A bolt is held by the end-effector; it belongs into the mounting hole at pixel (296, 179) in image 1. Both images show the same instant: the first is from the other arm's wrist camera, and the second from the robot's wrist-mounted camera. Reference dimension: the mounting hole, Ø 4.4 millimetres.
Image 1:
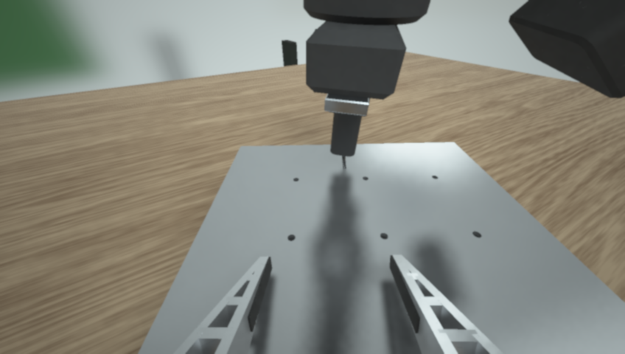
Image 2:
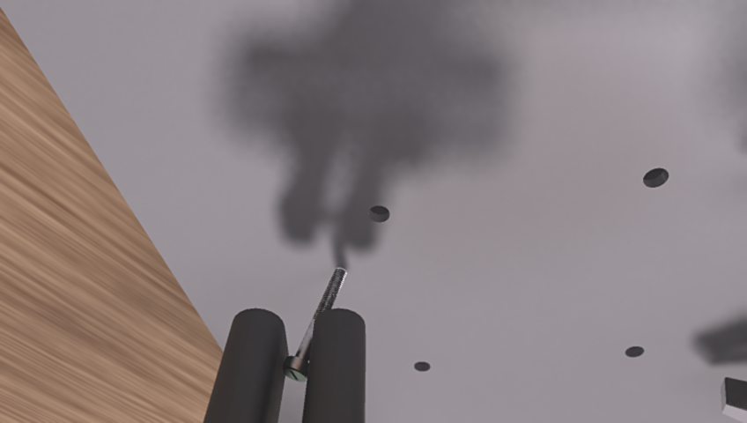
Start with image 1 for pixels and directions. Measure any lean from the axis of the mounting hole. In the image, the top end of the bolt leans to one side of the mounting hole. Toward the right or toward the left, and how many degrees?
Toward the left, 7°
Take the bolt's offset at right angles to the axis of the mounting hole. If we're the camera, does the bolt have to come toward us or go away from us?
toward us
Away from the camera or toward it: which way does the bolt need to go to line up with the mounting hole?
toward
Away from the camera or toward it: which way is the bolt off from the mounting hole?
away
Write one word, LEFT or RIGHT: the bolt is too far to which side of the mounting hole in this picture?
RIGHT
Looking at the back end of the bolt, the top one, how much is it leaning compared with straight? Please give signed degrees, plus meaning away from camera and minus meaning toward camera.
+16°
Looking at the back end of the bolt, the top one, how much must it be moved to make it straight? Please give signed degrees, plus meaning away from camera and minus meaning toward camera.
-16°
